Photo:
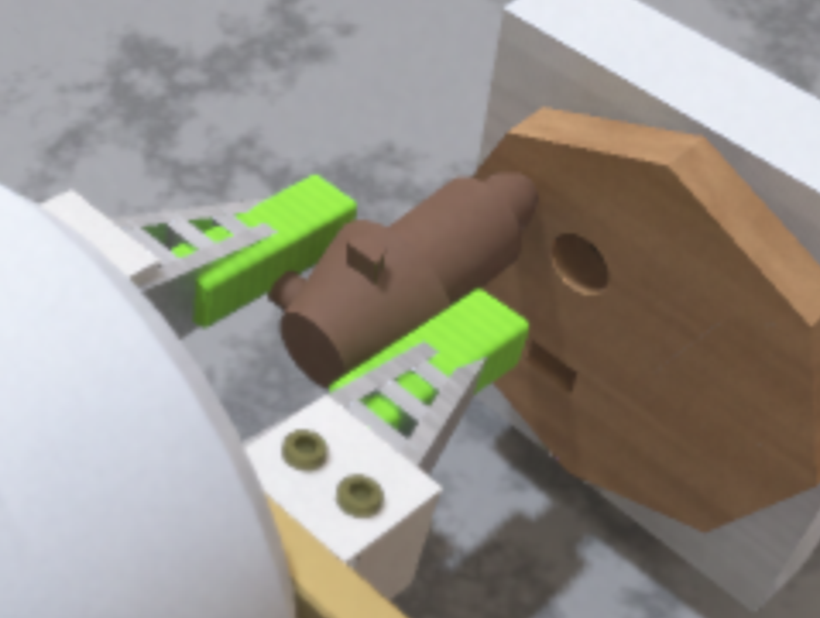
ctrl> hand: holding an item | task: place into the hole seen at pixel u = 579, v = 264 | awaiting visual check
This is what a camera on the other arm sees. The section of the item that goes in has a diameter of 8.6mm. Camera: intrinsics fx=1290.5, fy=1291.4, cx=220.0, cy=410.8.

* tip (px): (522, 190)
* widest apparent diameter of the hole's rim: 70 px
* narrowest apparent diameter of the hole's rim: 44 px
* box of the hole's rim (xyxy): [551, 234, 607, 294]
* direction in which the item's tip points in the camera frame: [0.74, -0.56, 0.37]
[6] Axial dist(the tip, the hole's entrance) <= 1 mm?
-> yes
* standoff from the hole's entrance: 0.2 mm
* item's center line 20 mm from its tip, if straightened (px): (423, 262)
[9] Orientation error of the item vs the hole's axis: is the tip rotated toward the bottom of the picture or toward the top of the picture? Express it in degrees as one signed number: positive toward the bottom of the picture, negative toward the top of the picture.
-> -1.2
